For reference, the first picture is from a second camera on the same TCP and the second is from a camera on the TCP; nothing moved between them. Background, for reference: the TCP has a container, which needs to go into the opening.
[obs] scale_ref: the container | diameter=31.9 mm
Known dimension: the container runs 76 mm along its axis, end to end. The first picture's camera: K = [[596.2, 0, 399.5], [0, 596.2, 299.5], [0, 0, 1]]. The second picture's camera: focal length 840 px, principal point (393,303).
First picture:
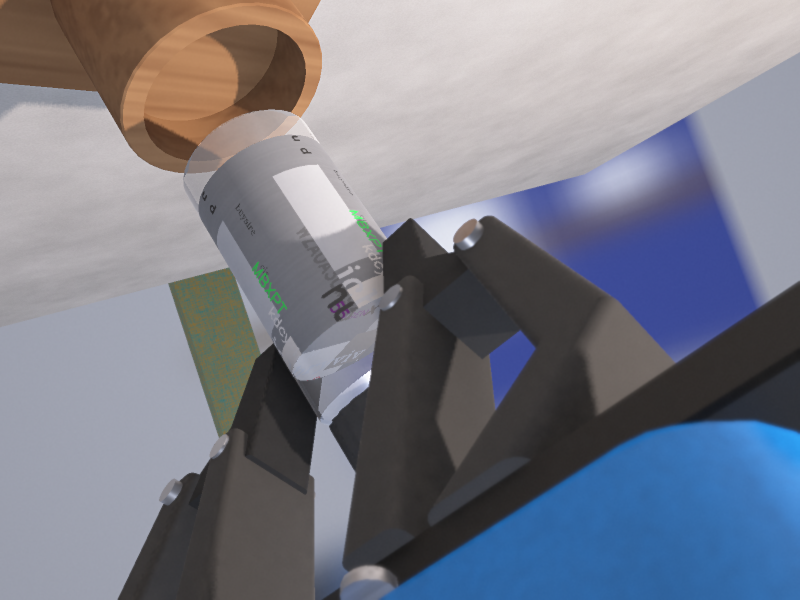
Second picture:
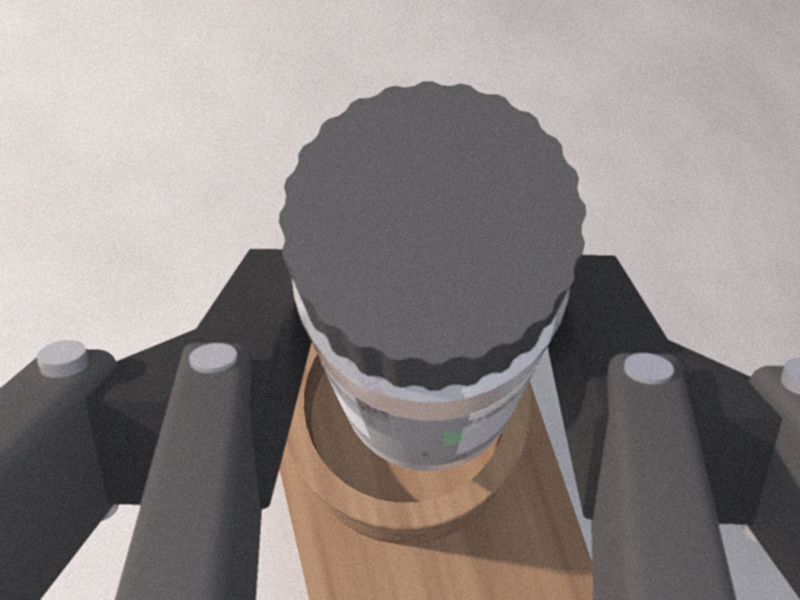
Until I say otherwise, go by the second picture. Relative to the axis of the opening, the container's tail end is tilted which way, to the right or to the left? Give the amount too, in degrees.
left, 1.0 degrees

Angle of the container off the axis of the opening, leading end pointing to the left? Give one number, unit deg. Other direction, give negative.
-1.0

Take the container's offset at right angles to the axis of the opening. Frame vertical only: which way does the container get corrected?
Toward the top

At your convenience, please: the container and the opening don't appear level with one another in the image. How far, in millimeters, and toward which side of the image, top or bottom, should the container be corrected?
Toward the top, 1.1 mm

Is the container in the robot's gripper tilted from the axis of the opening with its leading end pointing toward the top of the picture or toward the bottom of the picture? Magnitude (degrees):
up, 2.0 degrees

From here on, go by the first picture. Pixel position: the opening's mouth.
(230,99)

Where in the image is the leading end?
(246,157)

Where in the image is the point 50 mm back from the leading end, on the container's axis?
(357,330)

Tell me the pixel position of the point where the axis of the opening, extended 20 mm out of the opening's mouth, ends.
(270,161)

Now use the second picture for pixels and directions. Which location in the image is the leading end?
(428,385)

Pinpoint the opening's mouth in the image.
(405,399)

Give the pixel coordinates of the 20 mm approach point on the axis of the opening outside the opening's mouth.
(404,372)

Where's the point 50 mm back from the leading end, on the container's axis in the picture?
(429,299)

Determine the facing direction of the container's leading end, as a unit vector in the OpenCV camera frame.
[0.03, 0.31, 0.95]

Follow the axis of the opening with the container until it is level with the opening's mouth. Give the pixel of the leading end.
(426,404)

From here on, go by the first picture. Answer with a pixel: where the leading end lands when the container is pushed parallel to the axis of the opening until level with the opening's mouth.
(216,111)
